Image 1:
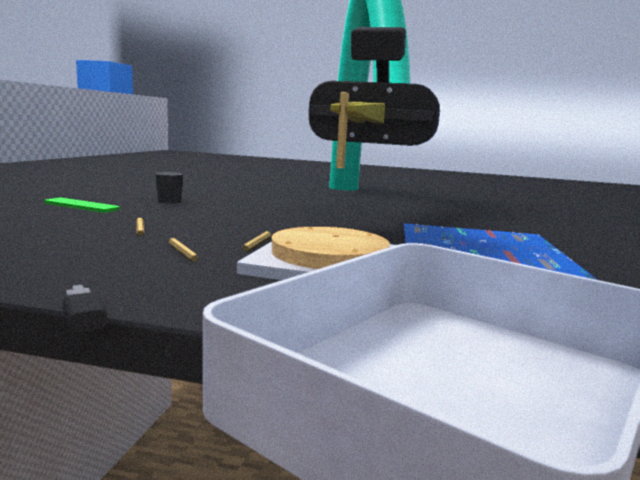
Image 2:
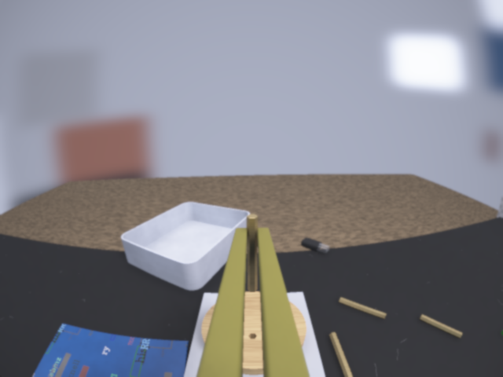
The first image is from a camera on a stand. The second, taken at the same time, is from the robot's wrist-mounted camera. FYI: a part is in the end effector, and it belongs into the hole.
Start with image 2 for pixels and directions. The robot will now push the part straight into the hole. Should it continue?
Yes. It's lined up and straight, so guide it straight in.
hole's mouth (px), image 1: (336, 236)
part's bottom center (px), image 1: (340, 167)
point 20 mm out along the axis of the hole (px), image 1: (337, 211)
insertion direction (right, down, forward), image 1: [-0.06, 0.97, 0.23]
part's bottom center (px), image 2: (252, 289)
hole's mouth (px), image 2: (252, 336)
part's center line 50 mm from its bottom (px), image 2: (252, 226)
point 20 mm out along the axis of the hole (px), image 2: (252, 321)
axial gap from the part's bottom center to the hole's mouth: 55.3 mm
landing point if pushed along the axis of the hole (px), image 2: (252, 335)
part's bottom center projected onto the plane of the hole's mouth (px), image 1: (335, 236)
